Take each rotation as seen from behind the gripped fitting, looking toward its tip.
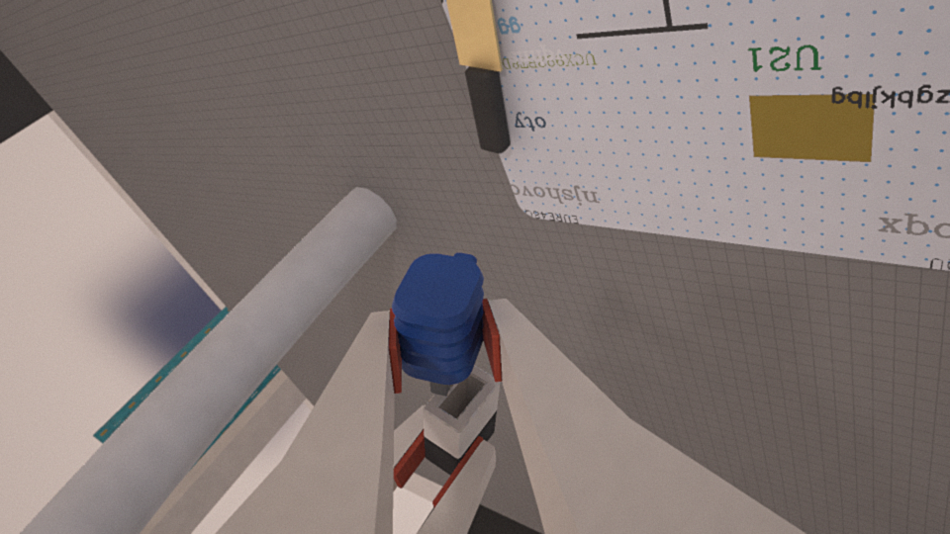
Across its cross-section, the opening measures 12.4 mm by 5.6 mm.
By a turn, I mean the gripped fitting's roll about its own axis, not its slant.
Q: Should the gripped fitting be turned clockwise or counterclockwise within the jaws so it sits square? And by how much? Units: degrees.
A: Counterclockwise, 23°
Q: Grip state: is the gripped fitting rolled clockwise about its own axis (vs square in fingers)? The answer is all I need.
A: Yes
